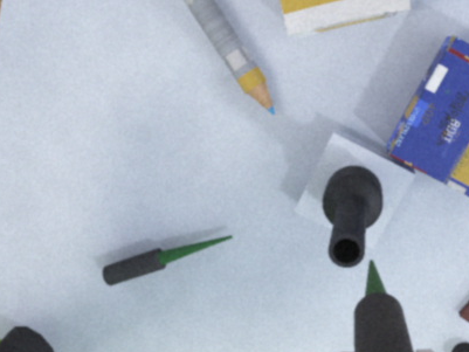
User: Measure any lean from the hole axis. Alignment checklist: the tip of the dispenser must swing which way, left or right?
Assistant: right
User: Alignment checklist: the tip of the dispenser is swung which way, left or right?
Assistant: left
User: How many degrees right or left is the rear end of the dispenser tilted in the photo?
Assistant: 2° right.
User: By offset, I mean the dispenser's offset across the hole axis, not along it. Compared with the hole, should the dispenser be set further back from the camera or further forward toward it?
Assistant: Further back
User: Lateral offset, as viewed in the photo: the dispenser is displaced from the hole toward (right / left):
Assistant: Right
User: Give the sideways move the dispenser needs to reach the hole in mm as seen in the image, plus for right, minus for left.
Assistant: -10.0 mm
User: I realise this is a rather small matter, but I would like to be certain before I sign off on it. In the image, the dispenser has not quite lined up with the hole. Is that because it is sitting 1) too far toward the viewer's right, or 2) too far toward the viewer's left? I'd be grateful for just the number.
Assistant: 1
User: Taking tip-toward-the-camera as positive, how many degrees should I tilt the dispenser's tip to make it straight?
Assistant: 8 degrees
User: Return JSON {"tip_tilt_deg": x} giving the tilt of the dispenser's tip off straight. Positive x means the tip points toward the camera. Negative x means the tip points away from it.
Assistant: {"tip_tilt_deg": -8}
